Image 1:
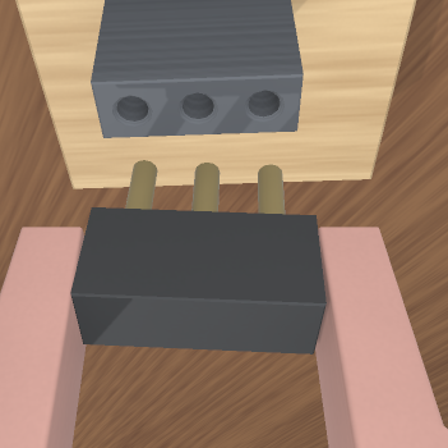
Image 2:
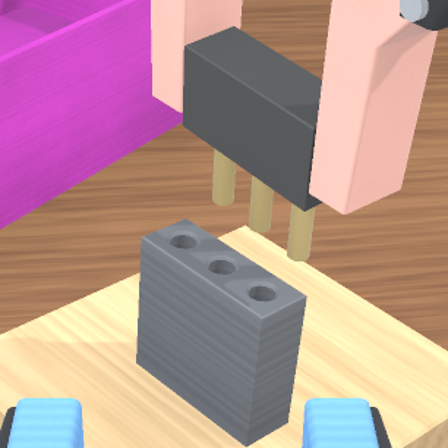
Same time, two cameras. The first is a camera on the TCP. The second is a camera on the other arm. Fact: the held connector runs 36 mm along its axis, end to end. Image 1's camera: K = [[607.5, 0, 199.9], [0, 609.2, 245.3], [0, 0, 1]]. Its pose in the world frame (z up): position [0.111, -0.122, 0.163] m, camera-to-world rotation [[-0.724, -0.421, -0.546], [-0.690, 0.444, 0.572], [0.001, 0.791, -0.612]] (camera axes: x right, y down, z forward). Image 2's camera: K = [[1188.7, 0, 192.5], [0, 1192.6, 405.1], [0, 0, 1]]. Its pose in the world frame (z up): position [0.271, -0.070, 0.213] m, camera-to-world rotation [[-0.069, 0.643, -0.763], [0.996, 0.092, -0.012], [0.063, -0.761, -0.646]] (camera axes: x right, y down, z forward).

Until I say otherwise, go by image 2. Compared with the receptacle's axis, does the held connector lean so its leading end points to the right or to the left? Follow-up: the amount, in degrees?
2 deg right

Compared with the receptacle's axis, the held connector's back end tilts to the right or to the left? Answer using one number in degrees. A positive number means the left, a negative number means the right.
2
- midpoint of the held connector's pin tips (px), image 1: (207, 172)
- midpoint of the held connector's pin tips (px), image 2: (259, 226)
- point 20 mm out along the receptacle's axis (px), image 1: (198, 190)
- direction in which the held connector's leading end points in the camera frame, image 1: [0.05, -0.73, 0.68]
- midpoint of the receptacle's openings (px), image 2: (222, 264)

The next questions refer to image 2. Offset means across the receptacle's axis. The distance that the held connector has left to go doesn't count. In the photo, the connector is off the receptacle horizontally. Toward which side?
The right side
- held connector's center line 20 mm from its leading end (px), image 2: (266, 145)

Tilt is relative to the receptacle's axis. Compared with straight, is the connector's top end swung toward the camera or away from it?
The top end is swung toward the camera.
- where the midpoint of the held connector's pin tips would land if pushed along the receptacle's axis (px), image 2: (257, 243)
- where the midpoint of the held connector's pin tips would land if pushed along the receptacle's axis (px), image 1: (207, 155)

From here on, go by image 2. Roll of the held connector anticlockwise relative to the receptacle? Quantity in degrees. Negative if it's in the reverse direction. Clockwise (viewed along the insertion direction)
-3

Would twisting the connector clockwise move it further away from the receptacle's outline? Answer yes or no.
Yes

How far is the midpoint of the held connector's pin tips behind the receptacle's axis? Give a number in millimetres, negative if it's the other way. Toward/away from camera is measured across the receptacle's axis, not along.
9.4
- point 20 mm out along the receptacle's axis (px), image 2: (230, 179)
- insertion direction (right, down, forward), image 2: [-0.06, 0.76, 0.65]
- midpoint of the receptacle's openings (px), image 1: (198, 109)
